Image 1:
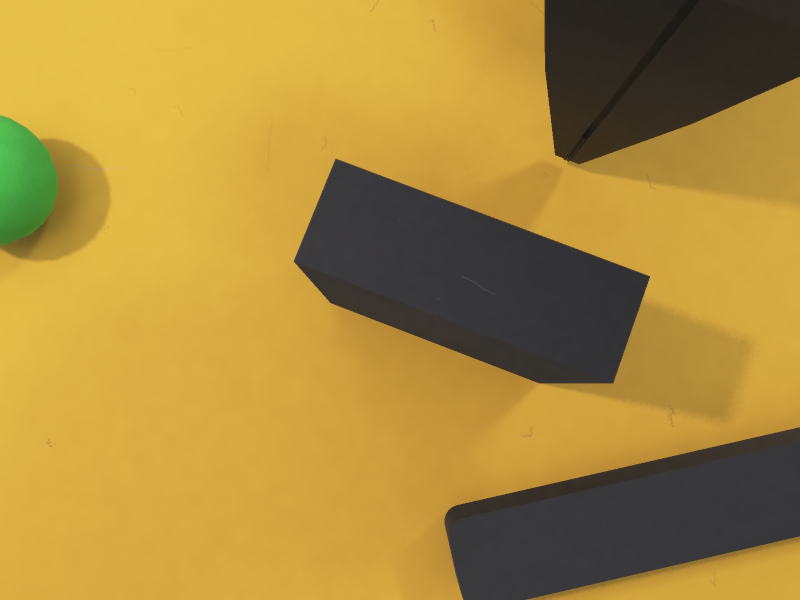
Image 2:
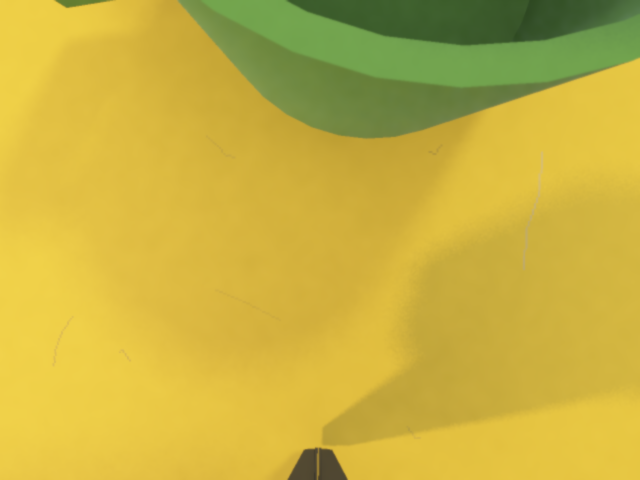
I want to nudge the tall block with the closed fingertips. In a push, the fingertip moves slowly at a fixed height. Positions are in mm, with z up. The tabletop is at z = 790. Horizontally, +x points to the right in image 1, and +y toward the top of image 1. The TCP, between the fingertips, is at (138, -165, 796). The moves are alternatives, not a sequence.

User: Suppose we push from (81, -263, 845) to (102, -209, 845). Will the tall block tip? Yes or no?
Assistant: Yes

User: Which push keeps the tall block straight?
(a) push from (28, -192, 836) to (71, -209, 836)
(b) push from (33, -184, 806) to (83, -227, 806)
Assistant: (a)

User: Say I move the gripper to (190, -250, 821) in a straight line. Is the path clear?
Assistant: Yes

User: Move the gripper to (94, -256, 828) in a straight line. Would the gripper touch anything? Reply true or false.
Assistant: true
